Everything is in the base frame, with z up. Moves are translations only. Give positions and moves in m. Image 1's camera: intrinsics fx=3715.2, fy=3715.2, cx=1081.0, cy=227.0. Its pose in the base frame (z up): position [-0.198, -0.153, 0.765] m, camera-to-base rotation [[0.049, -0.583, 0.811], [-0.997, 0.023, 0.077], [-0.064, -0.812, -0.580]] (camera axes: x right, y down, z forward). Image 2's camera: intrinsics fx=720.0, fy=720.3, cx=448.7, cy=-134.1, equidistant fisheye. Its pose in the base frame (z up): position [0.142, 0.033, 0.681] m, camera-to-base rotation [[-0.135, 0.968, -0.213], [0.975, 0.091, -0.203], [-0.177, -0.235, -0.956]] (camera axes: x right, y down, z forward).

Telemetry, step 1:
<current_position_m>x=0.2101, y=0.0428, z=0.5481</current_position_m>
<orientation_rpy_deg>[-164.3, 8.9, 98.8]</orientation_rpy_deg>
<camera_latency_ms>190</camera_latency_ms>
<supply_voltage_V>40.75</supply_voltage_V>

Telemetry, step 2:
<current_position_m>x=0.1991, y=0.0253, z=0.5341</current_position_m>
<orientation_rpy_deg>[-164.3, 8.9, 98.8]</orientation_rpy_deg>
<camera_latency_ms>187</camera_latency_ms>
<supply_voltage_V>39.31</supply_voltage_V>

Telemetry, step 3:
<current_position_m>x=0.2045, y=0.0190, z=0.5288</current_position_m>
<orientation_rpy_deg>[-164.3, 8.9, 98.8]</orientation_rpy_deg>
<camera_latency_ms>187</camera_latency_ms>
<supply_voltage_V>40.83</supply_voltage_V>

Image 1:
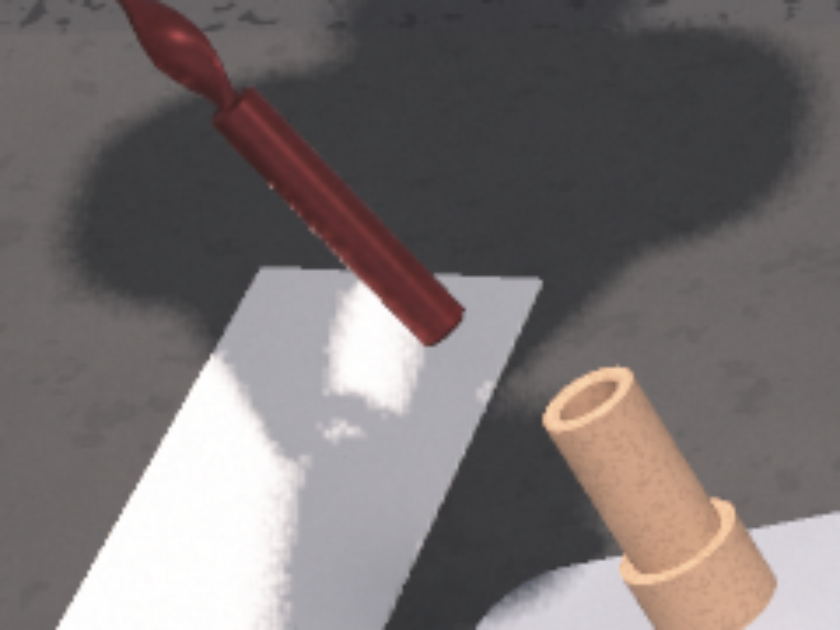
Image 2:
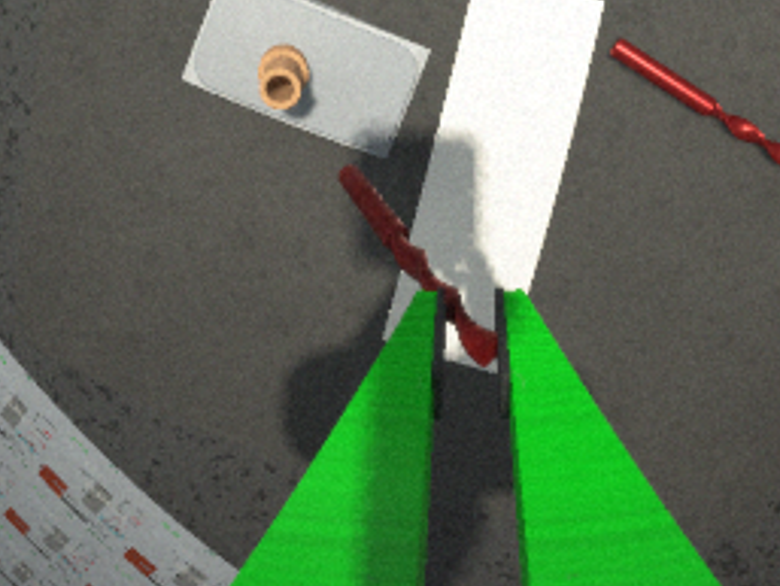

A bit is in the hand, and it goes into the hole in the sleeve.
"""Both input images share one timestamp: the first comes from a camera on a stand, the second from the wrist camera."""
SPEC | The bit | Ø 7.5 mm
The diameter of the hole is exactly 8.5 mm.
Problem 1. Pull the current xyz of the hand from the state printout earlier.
x=0.2045, y=0.0190, z=0.5288
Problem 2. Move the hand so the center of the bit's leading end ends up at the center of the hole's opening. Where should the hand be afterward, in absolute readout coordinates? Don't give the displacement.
x=0.1815, y=-0.0045, z=0.5352
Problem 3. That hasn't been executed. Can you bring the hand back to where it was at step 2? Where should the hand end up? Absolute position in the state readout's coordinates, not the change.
x=0.1991, y=0.0253, z=0.5341
